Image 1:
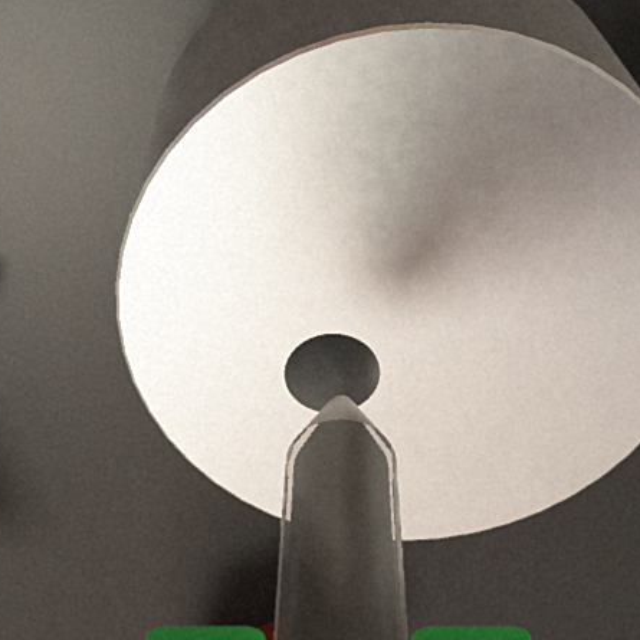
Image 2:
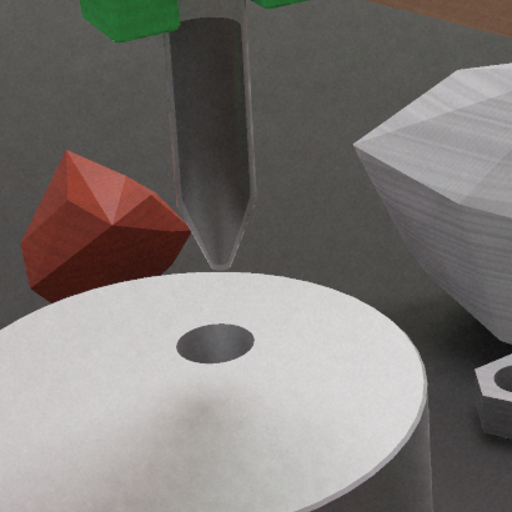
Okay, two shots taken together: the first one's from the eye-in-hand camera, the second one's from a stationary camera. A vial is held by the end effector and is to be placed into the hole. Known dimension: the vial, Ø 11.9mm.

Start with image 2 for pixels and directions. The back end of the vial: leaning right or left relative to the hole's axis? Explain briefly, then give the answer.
Tip at (220, 265)
30 mm back along its center line: (208, 76)
If it were straight, that would be at (201, 78)
The difference has a component of 7.4 px right
At about 7.04 px/mm, that's 7.4 / 7.04 = 1.1 mm
Its back end leans asin(1.1 / 30) = 2° that way, so its tip points left
Answer: right
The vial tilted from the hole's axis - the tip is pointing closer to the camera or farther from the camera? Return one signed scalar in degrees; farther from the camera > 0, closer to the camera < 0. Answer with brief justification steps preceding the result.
If it were straight, the vial would be seen about 63° from end-on
It's seen about 64° from end-on
Its back end leans 64 - 63 = 1° farther from the camera, so its tip points closer to the camera
Answer: -1
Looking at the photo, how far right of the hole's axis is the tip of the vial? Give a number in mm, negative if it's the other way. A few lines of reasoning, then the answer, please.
Tip at (220, 265), hole at (215, 343)
Gap along the axis ≈ 17.1 mm
Pushed straight in, it lands at (231, 363)
Its miss has a component of 13.7 px right
Scale that way ≈ 6.38 px/mm
Offset = 13.7 / 6.38 = 2.1 mm
Answer: +2.1
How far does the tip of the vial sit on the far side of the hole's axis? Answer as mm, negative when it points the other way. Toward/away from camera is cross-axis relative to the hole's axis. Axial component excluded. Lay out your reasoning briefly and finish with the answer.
Image 2: tip at (220, 265), hole at (215, 343)
Image 1: tip at (340, 405), hole at (332, 374)
Let g be the gap along the axis, d the offset away from image 2's camera, and s the offset to the right in image 2
s ≈ 2.1 mm
In image 2 it looks 11.4 mm out along the axis: 0.87 g + 0.5 d = 11.4
In image 1 it looks 3.7 mm out along the axis: 0.56 g + 0.76 d - 0.33 s = 3.7
Solving: g = 17.0 mm, d = -6.7 mm
Answer: -6.7
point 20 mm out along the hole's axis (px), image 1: (337, 471)
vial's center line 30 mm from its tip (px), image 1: (340, 594)
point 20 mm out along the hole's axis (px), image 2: (202, 230)
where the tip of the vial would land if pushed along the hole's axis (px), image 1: (335, 327)
